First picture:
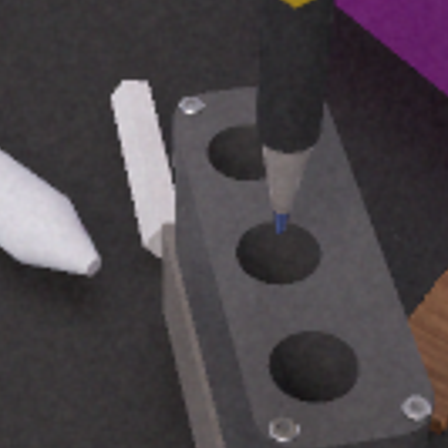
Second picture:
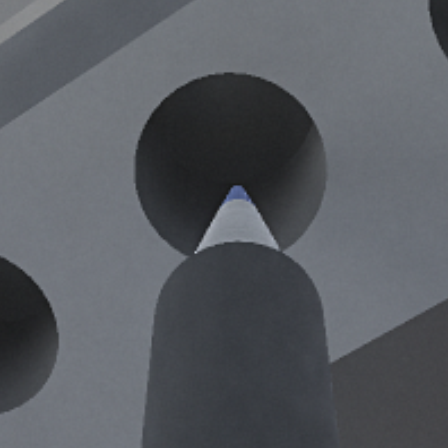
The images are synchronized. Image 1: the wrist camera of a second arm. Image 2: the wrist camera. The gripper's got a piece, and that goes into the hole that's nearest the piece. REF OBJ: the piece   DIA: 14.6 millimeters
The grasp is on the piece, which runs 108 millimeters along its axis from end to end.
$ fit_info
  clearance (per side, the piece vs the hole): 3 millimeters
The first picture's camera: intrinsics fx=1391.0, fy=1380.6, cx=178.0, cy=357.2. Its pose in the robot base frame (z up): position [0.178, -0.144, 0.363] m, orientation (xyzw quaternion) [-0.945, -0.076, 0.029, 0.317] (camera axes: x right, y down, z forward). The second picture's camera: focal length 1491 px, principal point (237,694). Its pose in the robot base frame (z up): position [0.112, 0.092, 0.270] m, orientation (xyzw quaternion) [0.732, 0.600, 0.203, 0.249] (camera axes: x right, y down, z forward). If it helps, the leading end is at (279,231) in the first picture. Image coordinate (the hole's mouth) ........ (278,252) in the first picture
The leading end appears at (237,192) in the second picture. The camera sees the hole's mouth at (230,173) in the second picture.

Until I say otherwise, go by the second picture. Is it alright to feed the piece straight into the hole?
Yes. It's lined up and straight, so push it straight in.
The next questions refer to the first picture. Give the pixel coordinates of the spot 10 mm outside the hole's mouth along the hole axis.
(280,224)
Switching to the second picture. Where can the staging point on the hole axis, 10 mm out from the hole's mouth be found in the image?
(230,206)
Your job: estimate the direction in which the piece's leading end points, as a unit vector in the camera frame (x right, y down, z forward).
[0.00, -0.61, 0.79]
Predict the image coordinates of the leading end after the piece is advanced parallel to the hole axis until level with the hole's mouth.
(237,171)
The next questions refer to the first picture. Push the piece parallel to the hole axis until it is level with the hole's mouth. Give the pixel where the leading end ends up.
(278,250)
